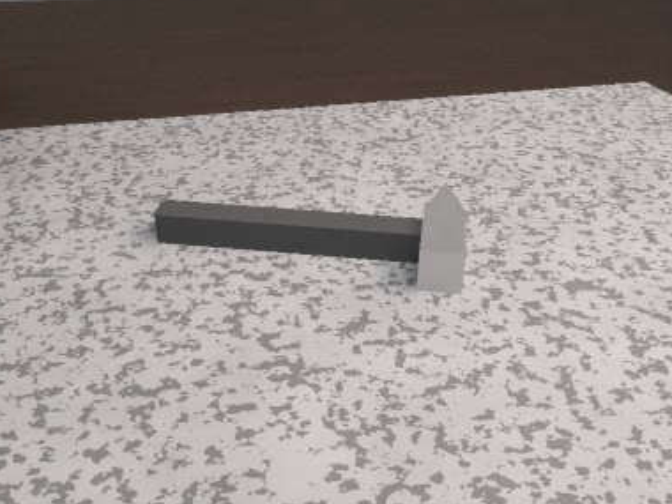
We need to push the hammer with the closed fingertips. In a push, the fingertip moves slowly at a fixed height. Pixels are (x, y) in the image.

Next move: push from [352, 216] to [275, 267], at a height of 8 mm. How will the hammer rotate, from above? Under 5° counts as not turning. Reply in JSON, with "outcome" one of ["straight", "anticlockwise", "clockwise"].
{"outcome": "anticlockwise"}
